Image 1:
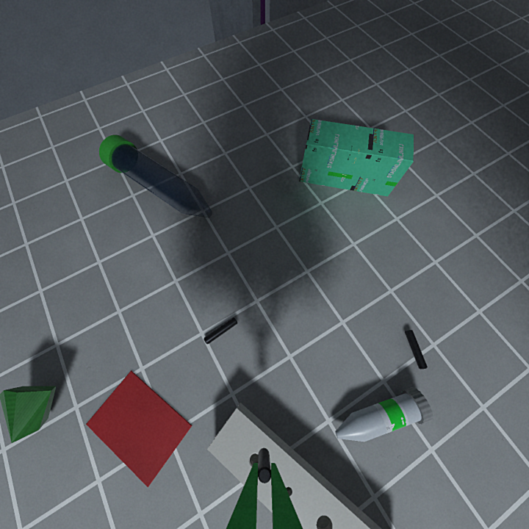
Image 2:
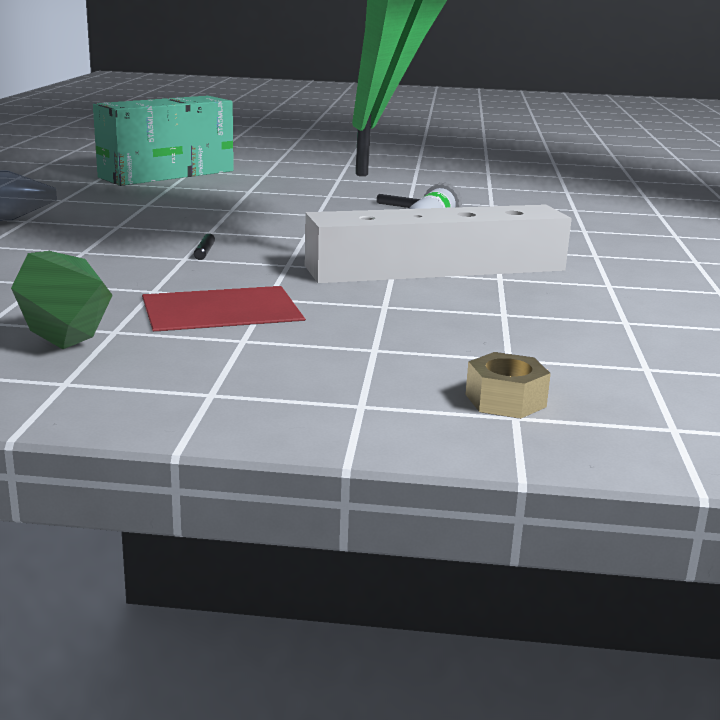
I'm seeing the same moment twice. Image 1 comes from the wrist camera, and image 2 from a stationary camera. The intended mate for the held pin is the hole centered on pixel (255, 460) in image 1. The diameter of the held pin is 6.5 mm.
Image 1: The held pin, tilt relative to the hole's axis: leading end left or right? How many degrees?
left, 1°

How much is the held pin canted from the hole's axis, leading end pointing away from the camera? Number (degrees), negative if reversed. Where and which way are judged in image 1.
0

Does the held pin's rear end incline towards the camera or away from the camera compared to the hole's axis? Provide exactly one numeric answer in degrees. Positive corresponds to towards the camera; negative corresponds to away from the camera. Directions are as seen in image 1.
0

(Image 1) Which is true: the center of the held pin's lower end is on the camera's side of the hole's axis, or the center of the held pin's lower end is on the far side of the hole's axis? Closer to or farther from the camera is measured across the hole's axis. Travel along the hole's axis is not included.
camera's side

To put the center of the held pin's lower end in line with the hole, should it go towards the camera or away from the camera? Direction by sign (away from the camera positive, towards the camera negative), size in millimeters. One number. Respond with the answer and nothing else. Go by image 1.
8.8

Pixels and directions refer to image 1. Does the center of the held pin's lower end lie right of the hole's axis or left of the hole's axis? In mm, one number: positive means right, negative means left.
5.2

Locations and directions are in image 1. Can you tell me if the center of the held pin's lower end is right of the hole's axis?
yes
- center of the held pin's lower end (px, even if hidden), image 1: [263, 454]
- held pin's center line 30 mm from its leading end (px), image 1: [264, 475]
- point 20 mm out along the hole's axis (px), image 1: [253, 472]
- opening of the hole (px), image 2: [367, 217]
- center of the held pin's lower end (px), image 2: [361, 175]
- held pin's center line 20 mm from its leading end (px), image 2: [363, 135]
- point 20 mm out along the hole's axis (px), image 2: [368, 177]
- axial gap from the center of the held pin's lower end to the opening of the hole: 19.1 mm
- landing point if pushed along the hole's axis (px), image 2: [360, 213]
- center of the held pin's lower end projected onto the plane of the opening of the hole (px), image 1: [263, 444]

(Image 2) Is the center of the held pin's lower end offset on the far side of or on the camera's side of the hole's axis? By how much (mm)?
far side, 9.6 mm

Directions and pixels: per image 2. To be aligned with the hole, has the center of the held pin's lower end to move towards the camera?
yes
